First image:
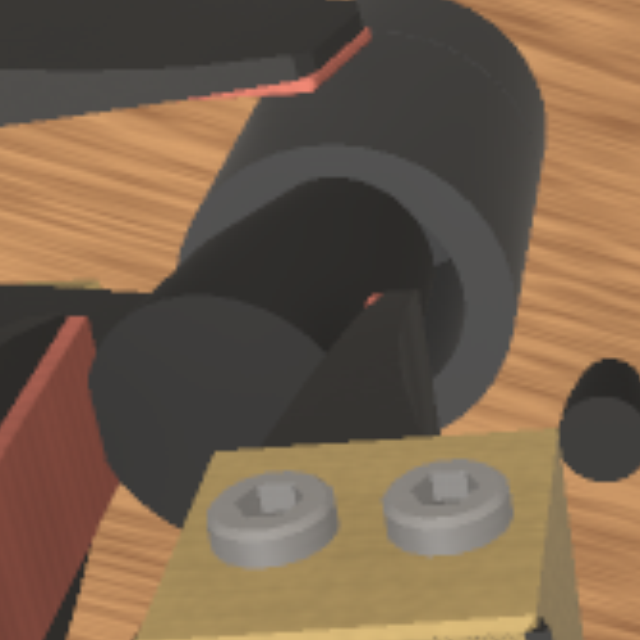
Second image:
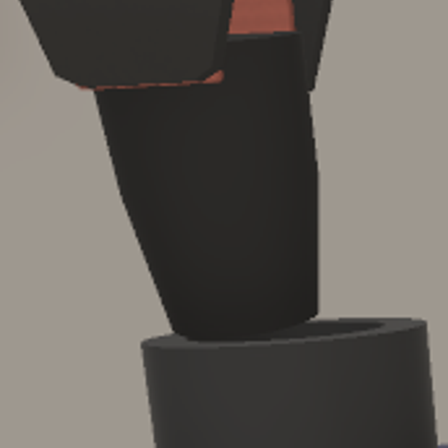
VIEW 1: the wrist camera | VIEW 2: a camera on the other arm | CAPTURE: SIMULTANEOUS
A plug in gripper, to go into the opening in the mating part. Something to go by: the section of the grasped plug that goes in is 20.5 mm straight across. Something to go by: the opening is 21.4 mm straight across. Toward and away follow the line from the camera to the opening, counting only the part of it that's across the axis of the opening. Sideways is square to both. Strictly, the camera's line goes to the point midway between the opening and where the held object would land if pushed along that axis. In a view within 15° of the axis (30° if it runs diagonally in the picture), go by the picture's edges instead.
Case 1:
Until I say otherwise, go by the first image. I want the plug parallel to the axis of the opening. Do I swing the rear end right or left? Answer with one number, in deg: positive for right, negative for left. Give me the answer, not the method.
+8
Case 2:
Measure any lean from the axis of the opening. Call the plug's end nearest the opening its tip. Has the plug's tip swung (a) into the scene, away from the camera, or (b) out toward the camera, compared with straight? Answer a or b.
b
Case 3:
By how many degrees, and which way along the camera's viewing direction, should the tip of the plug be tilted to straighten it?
4° away from the camera
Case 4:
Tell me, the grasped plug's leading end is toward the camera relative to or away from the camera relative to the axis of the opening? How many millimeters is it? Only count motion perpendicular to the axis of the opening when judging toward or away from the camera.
5 mm toward
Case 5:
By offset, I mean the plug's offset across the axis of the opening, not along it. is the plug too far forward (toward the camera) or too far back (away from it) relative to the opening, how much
too far forward, 5 mm
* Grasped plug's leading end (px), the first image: (346, 260)
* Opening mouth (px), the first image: (346, 303)
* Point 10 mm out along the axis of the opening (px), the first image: (328, 354)
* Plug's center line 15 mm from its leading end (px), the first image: (289, 337)
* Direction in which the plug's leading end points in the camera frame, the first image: [0.13, -0.46, 0.88]
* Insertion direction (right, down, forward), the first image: [-0.03, -0.46, 0.89]
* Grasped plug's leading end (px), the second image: (246, 319)
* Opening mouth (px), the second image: (287, 331)
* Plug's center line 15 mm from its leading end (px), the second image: (221, 182)
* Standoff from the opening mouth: 1 mm
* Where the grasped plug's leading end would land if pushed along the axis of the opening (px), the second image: (248, 332)
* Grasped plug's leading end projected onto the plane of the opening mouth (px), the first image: (349, 253)
